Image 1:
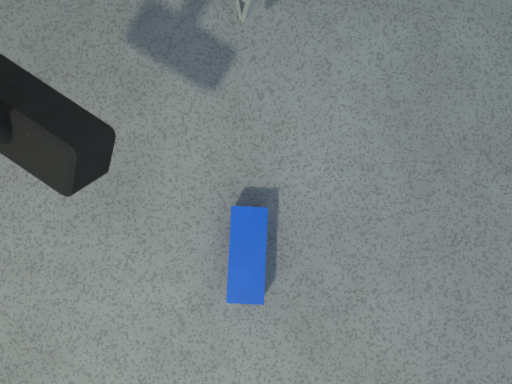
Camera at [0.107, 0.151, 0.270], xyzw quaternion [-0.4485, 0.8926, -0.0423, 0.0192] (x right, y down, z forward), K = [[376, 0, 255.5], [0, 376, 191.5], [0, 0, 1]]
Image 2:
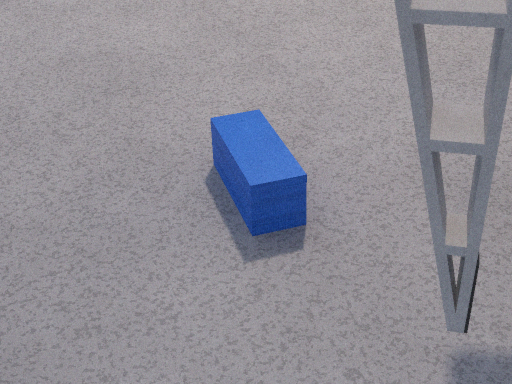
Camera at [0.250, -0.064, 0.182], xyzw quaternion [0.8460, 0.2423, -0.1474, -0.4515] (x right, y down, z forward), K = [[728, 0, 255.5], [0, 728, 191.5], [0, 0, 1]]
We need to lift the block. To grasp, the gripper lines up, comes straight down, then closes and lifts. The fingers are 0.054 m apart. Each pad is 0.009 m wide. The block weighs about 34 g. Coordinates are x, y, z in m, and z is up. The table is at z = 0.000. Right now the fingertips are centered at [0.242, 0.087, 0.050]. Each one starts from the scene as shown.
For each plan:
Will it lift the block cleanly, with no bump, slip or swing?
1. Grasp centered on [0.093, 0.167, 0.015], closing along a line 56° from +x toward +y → Yes.
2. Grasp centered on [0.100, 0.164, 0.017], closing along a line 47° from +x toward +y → Yes.
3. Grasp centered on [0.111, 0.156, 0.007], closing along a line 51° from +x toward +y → Yes.
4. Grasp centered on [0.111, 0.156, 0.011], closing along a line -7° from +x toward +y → No.
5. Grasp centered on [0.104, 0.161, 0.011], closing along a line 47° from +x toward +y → Yes.
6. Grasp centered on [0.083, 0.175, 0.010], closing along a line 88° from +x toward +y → Yes.
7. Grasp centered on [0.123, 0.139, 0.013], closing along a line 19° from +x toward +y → No.
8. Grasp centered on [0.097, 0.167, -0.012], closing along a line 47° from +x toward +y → No.
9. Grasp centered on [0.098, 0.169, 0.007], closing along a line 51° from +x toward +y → Yes.
